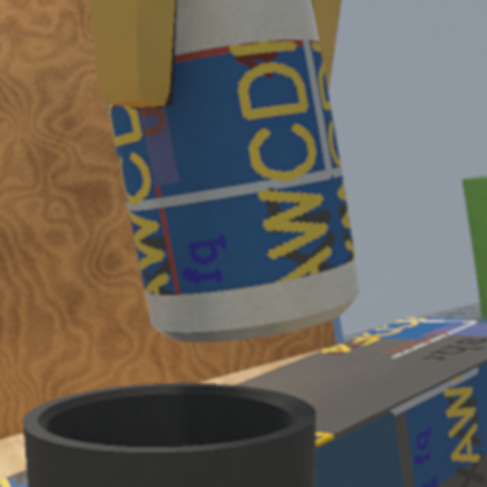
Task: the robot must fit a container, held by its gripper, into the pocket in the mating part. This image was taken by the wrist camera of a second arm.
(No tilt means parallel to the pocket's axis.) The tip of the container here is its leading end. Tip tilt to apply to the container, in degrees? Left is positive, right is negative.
+9°
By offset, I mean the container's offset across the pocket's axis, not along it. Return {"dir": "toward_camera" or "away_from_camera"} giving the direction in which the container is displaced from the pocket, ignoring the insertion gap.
{"dir": "away_from_camera"}
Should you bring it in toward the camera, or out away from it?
In toward the camera
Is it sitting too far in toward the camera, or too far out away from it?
Too far out away from it
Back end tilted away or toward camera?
toward
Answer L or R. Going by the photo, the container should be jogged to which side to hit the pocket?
L
